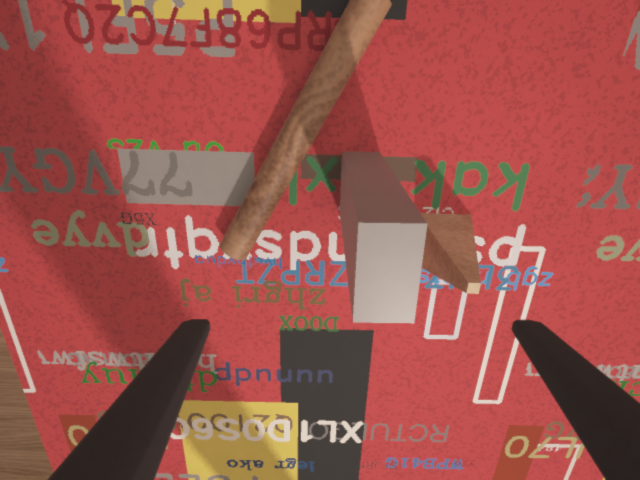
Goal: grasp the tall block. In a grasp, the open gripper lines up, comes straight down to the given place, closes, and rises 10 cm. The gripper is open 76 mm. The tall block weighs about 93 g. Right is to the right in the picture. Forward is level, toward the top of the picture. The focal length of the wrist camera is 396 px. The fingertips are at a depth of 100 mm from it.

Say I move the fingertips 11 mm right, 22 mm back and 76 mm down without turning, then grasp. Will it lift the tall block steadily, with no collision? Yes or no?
Yes

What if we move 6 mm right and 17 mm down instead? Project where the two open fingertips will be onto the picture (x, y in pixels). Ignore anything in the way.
(245, 290) and (507, 291)

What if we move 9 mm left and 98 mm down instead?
(244, 201) and (403, 201)
